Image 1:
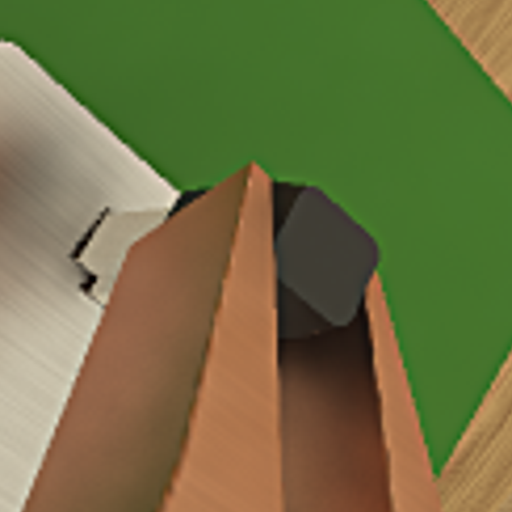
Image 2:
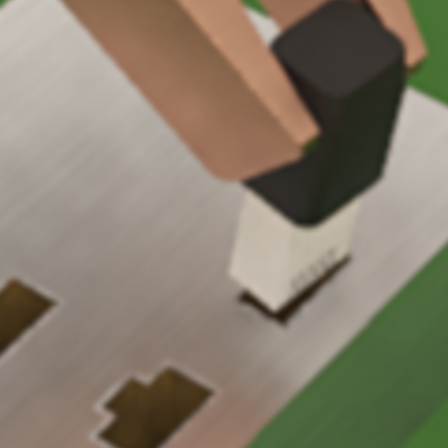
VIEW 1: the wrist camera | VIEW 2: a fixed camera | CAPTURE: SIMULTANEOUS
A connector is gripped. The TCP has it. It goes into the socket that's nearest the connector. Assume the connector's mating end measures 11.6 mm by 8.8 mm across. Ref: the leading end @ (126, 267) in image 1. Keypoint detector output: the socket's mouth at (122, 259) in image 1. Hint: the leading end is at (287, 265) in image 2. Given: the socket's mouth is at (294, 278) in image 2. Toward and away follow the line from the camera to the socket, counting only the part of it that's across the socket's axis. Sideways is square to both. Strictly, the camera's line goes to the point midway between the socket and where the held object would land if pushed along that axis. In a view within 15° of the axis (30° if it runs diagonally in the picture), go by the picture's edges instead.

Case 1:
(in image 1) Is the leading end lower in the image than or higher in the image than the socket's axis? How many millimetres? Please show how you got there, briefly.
Leading end at (126, 267), socket at (122, 259)
Gap along the axis ≈ 1.6 mm
Pushed straight in, it lands at (119, 263)
Its miss has a component of 5.8 px down in the image
Scale that way ≈ 8.5 px/mm
Offset = 5.8 / 8.5 = 0.7 mm
=> 0.7 mm lower
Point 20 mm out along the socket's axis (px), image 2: (272, 150)
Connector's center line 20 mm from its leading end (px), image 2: (316, 143)
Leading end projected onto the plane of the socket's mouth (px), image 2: (289, 275)
